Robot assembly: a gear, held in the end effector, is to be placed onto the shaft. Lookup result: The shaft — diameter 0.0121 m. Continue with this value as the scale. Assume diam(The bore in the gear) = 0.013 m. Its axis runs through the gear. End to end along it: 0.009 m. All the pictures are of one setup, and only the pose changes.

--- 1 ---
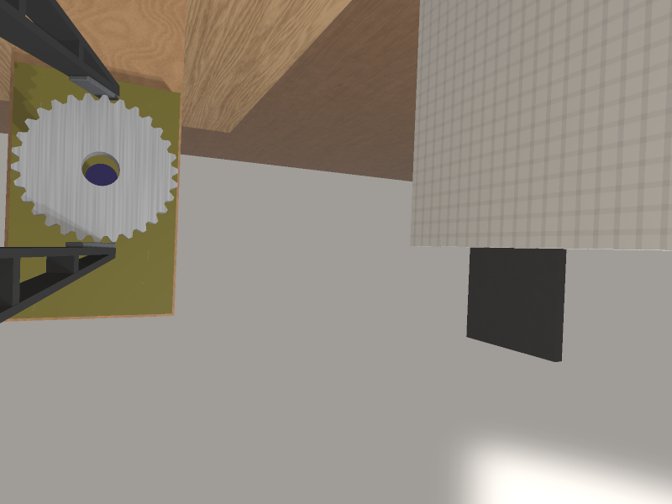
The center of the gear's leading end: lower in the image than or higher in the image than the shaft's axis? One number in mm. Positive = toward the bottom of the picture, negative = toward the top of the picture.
-1.4
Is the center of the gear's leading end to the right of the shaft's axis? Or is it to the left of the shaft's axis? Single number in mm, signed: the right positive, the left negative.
-0.5
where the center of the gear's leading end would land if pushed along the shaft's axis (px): (100, 174)
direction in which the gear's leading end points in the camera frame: [-0.48, -0.02, 0.88]

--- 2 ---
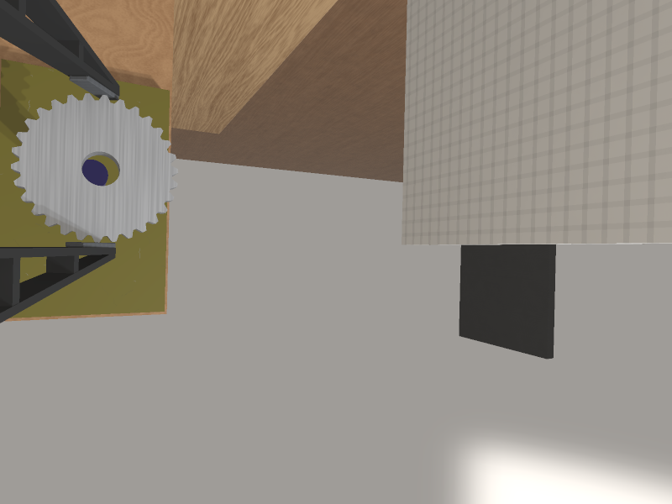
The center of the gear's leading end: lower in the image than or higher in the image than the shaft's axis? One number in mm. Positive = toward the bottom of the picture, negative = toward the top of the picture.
0.3
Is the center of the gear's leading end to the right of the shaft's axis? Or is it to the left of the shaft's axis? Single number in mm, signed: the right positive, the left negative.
2.8
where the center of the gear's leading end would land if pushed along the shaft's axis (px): (99, 175)
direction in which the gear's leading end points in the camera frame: [-0.48, -0.02, 0.88]
